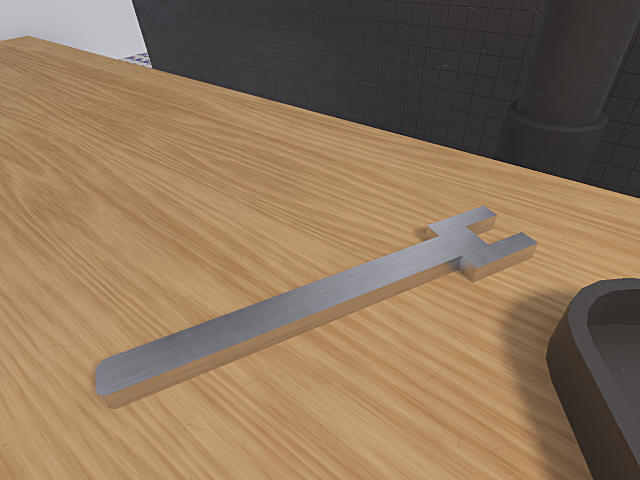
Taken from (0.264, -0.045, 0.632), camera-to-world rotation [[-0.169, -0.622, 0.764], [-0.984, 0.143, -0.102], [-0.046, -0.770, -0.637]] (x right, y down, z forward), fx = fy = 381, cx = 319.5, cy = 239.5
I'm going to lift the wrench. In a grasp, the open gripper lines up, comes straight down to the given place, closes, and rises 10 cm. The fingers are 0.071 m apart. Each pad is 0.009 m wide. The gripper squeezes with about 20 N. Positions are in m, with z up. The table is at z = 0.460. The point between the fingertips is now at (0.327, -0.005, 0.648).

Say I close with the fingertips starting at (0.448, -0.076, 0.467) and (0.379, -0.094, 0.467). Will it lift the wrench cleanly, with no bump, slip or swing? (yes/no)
yes

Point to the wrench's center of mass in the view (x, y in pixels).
(357, 288)
